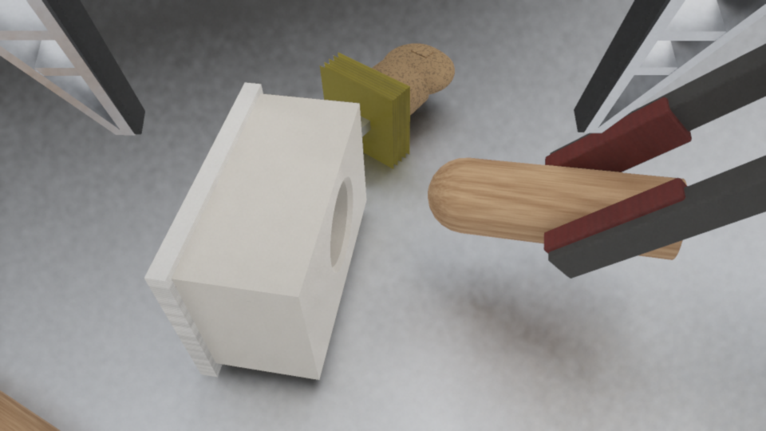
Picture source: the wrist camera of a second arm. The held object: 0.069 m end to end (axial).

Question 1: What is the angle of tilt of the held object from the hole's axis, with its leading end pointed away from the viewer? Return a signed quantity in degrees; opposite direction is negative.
6
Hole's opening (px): (342, 224)
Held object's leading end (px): (429, 191)
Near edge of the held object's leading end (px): (427, 191)
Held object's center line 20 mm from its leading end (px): (496, 199)
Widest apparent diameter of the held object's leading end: 15 px
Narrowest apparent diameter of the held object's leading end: 2 px
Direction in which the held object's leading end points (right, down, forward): [-0.96, -0.12, 0.24]
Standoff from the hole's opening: 25.0 mm
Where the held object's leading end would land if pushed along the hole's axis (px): (347, 182)
